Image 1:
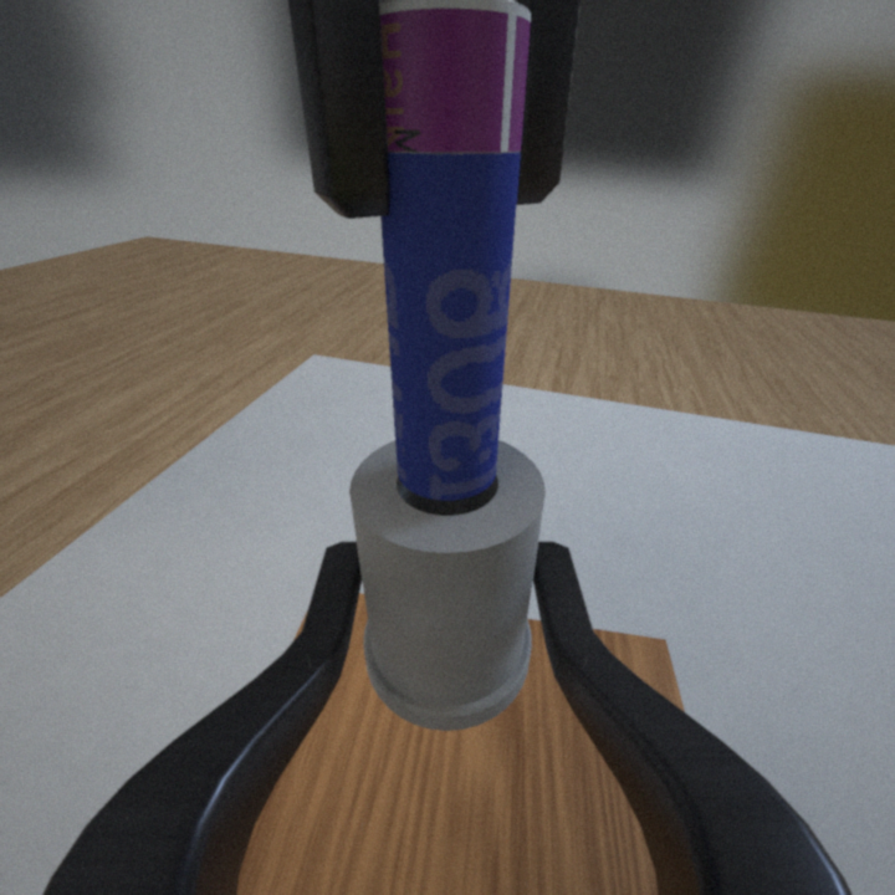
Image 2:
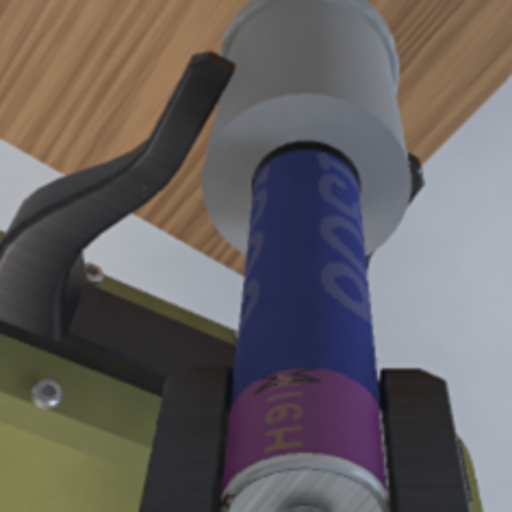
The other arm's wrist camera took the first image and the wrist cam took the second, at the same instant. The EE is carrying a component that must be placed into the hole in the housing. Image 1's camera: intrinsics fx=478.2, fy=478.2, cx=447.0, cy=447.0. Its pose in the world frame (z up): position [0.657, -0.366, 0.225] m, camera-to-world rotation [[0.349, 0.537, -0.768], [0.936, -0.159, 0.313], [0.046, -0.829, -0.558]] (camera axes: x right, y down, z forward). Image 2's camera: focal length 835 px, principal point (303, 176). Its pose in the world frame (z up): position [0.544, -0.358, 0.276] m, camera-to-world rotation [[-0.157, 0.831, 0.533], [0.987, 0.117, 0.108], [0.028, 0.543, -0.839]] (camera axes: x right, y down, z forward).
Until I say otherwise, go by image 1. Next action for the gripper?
It's lined up and straight, so push it straight in.
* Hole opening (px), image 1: (447, 481)
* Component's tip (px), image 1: (446, 470)
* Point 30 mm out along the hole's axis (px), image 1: (447, 270)
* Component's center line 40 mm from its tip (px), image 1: (448, 145)
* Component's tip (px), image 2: (306, 195)
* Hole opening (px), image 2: (306, 188)
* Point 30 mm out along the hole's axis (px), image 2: (304, 341)
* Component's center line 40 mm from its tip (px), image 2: (305, 427)
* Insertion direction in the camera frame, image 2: [0.01, -0.52, 0.85]
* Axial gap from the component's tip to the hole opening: 1.9 mm
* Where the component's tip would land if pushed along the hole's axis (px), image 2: (306, 187)
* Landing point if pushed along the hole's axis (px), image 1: (446, 480)
